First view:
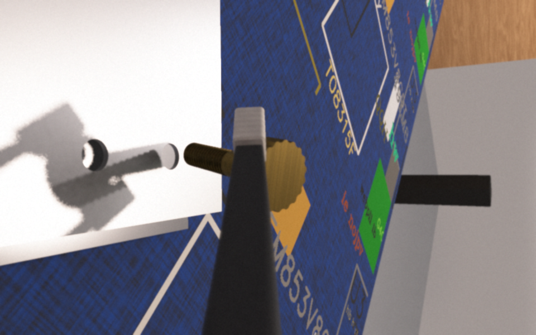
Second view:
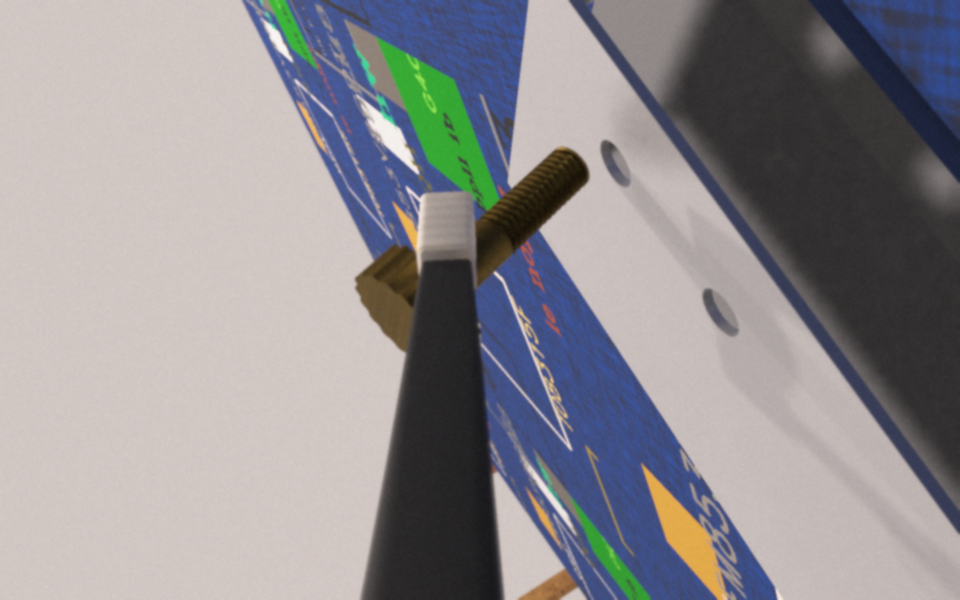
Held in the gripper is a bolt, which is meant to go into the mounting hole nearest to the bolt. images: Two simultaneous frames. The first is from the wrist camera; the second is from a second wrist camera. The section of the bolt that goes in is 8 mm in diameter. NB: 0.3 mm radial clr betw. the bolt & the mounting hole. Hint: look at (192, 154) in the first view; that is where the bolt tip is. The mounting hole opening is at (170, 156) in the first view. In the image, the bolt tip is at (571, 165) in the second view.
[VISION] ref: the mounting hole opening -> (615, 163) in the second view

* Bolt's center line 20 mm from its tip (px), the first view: (232, 164)
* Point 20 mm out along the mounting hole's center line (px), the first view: (222, 155)
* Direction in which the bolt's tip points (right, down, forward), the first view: [-0.70, -0.17, 0.70]
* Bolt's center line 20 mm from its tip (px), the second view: (492, 239)
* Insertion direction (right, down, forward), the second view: [0.86, -0.49, 0.17]
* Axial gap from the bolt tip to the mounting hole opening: 6.0 mm
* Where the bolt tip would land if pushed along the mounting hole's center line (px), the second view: (602, 148)
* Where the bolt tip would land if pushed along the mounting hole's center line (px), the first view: (178, 154)
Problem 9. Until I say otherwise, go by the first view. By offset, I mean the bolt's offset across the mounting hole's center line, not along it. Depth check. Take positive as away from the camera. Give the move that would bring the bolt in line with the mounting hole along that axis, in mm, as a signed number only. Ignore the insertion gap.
-3.7
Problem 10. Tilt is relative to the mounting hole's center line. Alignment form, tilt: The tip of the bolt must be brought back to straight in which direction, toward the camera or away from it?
The tip must be brought back 17° toward the camera.
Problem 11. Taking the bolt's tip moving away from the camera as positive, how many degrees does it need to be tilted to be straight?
-17°
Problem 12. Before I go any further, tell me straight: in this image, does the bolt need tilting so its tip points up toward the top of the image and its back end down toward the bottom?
No
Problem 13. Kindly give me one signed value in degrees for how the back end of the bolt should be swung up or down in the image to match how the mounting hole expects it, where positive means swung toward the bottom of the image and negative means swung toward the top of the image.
-9°
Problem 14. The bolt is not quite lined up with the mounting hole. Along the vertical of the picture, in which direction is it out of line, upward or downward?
Upward
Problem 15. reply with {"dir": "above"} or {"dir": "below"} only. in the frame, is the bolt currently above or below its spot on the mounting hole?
{"dir": "above"}
